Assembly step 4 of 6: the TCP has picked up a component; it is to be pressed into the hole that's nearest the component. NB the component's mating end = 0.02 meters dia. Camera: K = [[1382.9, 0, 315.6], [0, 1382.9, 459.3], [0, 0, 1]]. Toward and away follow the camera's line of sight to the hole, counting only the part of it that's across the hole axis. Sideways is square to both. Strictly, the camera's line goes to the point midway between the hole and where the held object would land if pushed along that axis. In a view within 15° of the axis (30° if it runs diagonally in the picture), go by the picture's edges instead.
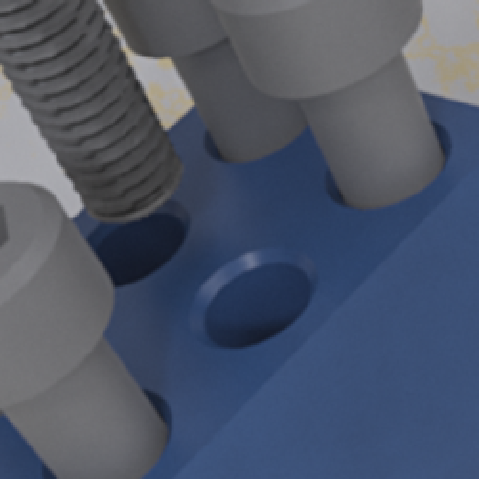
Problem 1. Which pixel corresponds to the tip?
[135, 188]
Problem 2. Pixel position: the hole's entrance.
[132, 242]
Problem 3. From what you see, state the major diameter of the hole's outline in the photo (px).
107
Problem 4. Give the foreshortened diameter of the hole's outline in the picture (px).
60
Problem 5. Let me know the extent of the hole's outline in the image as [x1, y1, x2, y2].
[84, 205, 180, 281]
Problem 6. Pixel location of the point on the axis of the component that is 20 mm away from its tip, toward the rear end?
[87, 101]
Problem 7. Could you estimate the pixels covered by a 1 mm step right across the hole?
5.3
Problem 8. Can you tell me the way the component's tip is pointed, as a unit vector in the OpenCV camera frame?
[0.32, 0.59, 0.74]
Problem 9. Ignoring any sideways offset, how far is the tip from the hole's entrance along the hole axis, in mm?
10.8 mm
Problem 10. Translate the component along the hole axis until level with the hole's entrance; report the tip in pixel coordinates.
[161, 231]
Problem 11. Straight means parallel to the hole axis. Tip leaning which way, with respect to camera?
Away from the camera.
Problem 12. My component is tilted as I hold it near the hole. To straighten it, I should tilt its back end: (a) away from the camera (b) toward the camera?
a
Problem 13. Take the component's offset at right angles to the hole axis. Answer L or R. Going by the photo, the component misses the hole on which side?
R
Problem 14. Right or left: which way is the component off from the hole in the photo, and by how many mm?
Right, 5.8 mm
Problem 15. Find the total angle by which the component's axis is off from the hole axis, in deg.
3.5
